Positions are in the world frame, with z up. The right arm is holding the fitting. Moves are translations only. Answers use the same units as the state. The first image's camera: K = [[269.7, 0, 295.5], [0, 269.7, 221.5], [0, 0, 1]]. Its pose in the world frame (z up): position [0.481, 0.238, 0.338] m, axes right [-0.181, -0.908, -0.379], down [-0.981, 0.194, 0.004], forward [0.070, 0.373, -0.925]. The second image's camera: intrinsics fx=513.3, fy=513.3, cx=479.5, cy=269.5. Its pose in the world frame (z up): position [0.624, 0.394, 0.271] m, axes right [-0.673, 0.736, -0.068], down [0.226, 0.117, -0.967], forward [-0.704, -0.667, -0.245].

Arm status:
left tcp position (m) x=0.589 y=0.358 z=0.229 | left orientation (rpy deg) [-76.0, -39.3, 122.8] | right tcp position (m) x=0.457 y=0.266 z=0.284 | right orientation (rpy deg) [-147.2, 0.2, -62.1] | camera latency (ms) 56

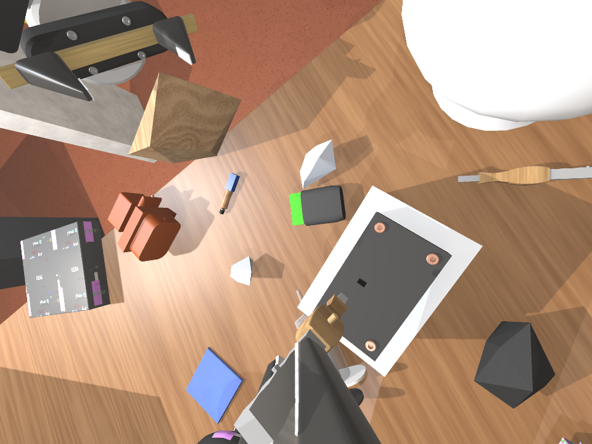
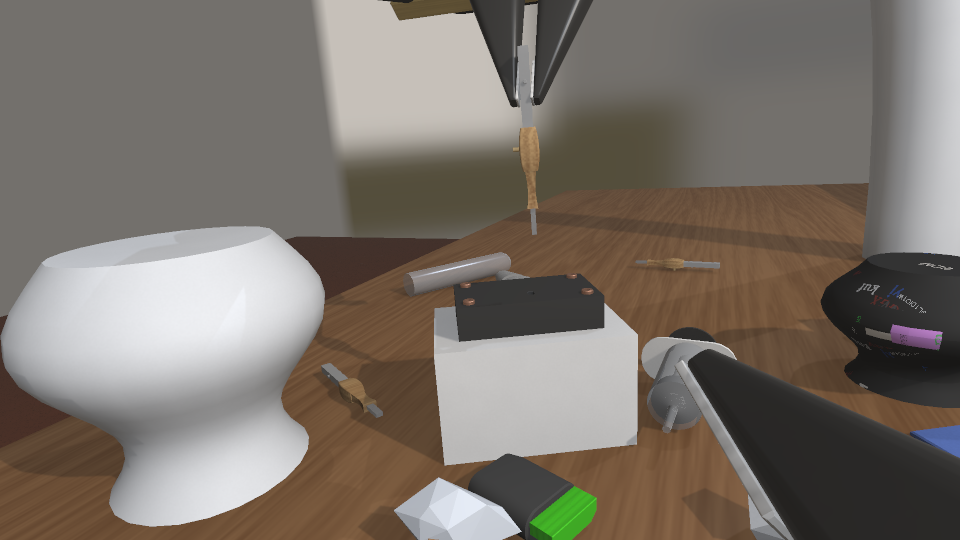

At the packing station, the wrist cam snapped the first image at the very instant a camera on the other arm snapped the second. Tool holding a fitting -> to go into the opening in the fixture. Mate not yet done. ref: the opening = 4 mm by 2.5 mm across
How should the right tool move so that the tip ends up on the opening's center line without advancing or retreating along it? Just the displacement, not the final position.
x=0.000 y=-0.003 z=0.000
